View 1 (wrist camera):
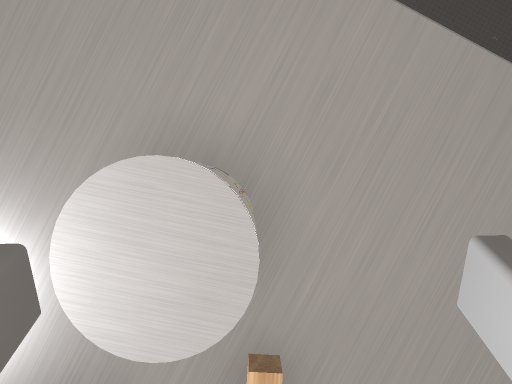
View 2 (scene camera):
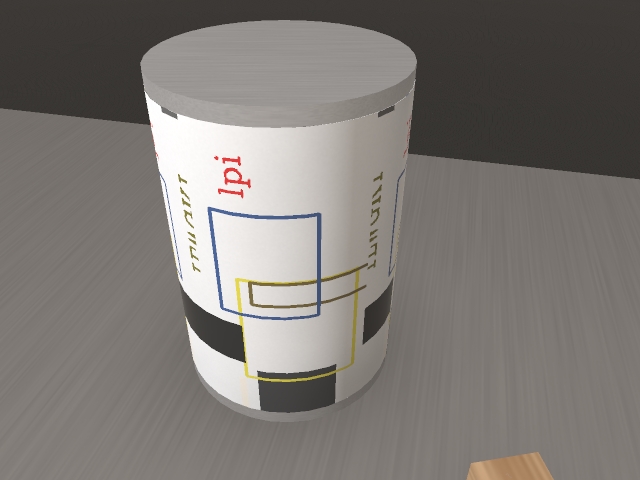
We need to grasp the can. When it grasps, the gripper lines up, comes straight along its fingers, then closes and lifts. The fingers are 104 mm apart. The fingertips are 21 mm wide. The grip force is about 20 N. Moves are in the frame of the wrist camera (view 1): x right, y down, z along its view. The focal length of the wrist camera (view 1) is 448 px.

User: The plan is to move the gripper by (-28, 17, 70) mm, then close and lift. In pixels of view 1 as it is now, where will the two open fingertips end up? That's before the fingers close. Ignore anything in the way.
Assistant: (52, 289) and (313, 284)

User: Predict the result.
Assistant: It's held firmly, and lifts cleanly.
